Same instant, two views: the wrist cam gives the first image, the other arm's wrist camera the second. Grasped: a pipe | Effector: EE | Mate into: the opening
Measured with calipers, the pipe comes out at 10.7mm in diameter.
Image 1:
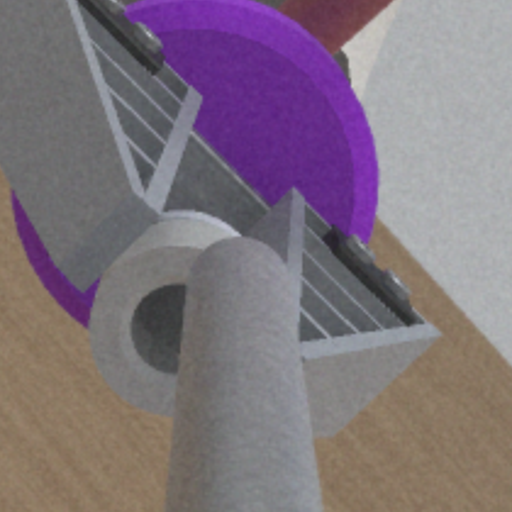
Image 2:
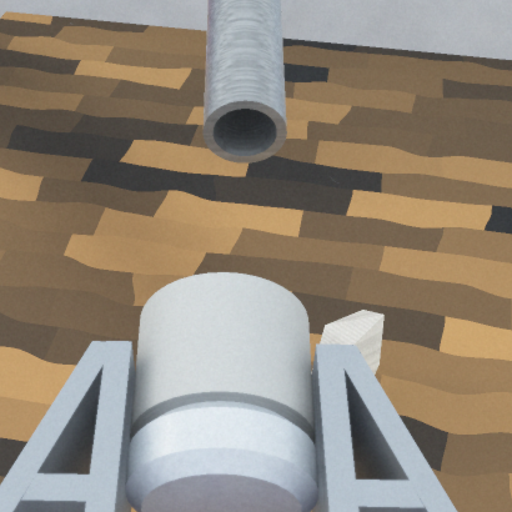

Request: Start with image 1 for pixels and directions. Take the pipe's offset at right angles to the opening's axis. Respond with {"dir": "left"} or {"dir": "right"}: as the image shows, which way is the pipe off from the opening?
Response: {"dir": "right"}
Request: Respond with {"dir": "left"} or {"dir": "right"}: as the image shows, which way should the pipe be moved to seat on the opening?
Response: {"dir": "left"}
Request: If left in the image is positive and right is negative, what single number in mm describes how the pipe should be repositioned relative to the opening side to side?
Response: +6.9 mm
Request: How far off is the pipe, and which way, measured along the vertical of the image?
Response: 10.3 mm toward the top
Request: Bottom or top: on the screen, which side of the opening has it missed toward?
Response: top
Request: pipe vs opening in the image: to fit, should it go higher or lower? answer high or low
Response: low
